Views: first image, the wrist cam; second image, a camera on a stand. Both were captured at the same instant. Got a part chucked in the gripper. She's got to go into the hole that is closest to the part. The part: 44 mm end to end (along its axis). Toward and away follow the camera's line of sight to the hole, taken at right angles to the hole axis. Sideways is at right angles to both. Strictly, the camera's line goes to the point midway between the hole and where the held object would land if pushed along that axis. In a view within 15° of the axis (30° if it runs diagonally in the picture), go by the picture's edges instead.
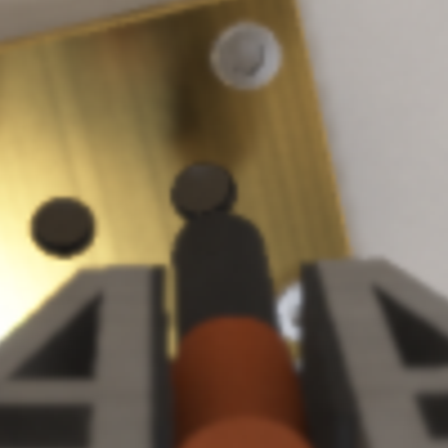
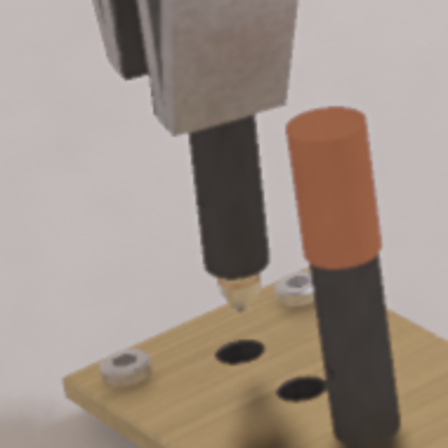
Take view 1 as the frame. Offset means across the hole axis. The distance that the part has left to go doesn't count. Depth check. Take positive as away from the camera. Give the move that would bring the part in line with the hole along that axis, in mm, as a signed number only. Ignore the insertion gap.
-1.1

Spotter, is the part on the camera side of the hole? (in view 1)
No

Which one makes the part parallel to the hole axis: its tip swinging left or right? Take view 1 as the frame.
left

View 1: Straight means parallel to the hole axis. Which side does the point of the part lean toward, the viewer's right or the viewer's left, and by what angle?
The viewer's right, 5°

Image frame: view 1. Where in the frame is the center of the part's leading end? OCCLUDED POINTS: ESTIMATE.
[215, 227]

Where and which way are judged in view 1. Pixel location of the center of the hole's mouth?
[204, 194]

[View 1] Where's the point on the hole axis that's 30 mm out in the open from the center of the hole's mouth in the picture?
[259, 326]

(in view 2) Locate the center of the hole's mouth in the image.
[240, 352]

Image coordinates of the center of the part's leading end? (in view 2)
[242, 306]

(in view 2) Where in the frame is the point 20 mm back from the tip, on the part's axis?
[226, 162]

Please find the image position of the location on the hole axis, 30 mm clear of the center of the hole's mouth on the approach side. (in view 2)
[204, 125]

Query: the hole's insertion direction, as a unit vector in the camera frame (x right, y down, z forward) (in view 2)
[0.04, 0.90, 0.43]

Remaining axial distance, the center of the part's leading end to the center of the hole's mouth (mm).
5.7 mm

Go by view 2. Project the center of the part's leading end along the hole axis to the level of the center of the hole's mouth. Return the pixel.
[248, 348]

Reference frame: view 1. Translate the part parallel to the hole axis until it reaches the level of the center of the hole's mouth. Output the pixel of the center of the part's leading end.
[206, 206]

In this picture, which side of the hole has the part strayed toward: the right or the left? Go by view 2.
It has strayed toward the right.

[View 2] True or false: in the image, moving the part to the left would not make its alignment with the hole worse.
True
